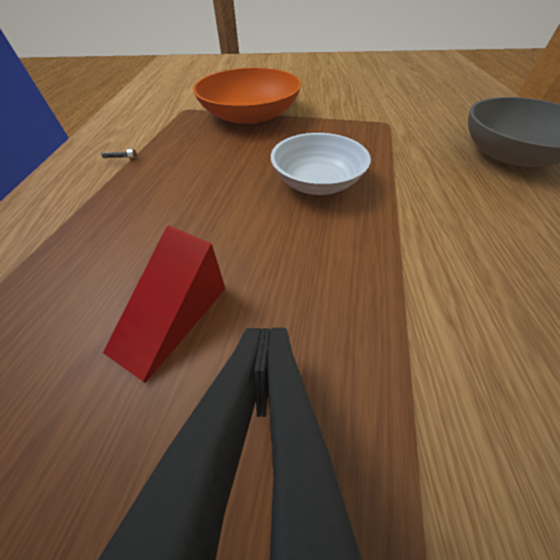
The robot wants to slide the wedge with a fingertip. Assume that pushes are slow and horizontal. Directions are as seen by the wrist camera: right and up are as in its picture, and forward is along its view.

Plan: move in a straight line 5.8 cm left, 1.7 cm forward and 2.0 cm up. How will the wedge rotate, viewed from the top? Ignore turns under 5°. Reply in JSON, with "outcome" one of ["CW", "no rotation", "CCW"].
{"outcome": "CW"}
